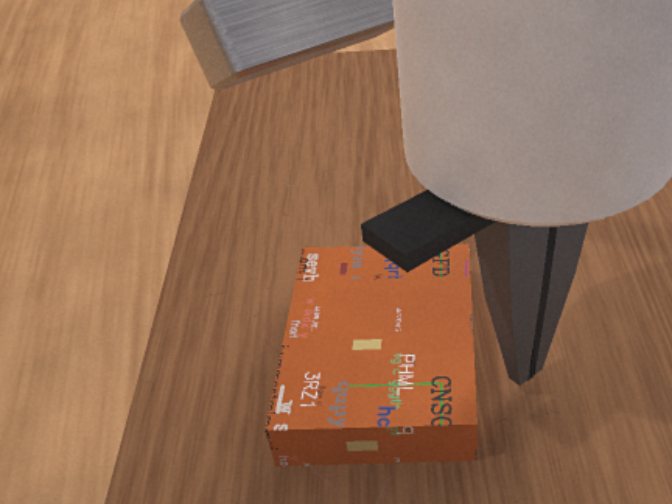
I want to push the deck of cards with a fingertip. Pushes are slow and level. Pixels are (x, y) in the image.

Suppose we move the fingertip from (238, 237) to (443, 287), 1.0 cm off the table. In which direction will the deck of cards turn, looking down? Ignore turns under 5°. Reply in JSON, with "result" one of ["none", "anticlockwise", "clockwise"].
{"result": "clockwise"}
